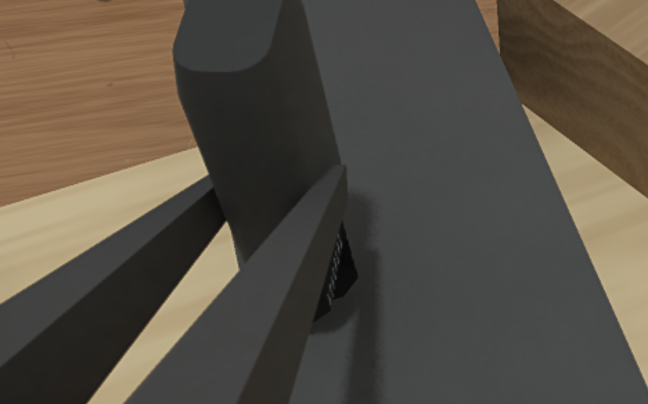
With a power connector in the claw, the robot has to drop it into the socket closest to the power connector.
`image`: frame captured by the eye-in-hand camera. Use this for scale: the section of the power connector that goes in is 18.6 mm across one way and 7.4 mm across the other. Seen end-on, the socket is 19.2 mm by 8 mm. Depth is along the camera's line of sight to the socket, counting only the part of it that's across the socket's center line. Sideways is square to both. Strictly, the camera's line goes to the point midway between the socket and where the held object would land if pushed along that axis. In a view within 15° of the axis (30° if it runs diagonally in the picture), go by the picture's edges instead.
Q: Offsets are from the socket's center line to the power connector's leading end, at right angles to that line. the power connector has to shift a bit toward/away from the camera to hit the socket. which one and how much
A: away, 7 mm

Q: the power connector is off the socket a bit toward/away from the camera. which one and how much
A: toward, 7 mm

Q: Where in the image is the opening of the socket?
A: [326, 252]

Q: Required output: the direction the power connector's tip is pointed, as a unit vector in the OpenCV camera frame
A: [-0.04, 0.62, 0.78]

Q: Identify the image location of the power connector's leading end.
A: [313, 276]

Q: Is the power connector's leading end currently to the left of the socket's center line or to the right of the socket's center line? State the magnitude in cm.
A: Left, 0.3 cm

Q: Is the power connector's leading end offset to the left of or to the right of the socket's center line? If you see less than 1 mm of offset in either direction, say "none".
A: Left

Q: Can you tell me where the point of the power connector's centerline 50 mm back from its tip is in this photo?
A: [246, 57]

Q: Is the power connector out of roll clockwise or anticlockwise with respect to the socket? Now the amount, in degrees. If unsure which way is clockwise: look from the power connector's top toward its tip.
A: Clockwise, 20.5 deg

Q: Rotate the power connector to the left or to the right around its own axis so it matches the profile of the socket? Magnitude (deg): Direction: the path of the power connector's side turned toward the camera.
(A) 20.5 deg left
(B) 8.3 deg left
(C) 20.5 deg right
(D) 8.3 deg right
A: C

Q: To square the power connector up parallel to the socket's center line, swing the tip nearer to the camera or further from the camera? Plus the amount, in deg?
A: Nearer, 0.9 deg

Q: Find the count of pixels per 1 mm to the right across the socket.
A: 6.2

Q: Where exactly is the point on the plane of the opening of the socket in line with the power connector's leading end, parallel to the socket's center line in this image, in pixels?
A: [317, 288]

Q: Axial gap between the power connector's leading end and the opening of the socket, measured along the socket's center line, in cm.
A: 0.3 cm
